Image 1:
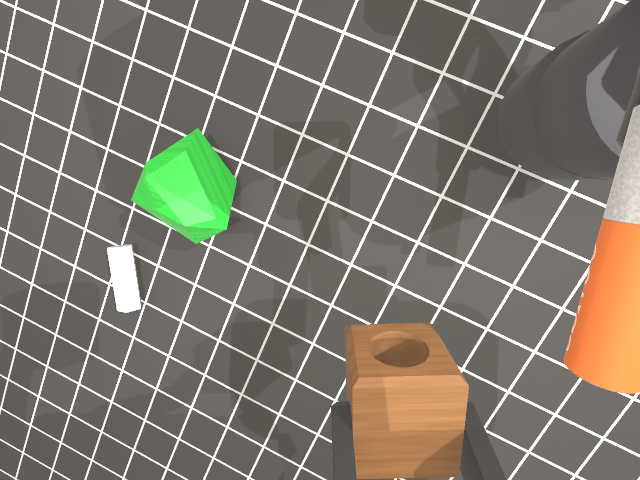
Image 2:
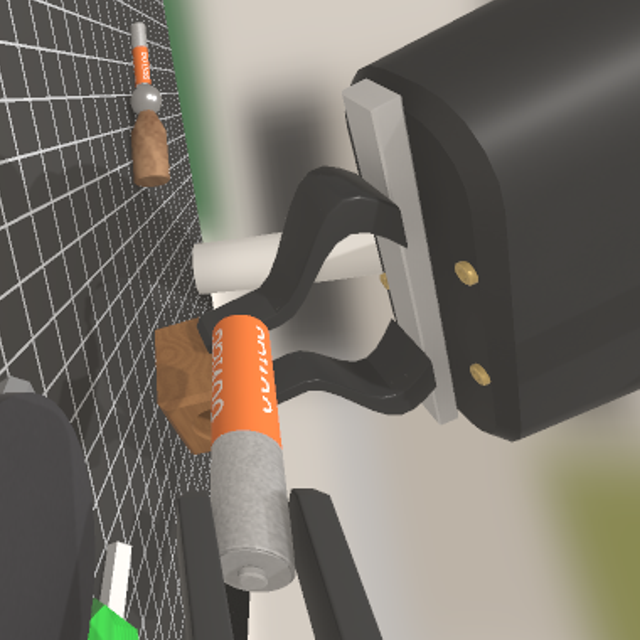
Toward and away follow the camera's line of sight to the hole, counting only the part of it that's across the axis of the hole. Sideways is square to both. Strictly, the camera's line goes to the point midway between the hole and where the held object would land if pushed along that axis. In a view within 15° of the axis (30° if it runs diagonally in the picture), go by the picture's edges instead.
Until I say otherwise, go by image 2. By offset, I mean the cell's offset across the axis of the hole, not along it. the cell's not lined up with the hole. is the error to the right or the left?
to the right
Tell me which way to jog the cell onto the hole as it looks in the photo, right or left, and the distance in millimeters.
Left, 7 millimeters
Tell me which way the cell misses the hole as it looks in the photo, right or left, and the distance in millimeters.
Right, 7 millimeters
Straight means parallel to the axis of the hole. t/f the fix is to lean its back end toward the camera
false
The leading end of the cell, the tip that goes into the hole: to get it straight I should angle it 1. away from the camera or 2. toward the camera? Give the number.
2
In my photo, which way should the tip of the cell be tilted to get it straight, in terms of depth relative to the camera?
Toward the camera
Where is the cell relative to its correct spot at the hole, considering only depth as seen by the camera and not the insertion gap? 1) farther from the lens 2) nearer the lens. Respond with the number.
2
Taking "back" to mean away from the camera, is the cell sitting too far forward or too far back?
too far forward
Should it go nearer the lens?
No
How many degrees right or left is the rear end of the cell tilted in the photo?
6.0° left.
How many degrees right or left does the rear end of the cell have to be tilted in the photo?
6.0° right.
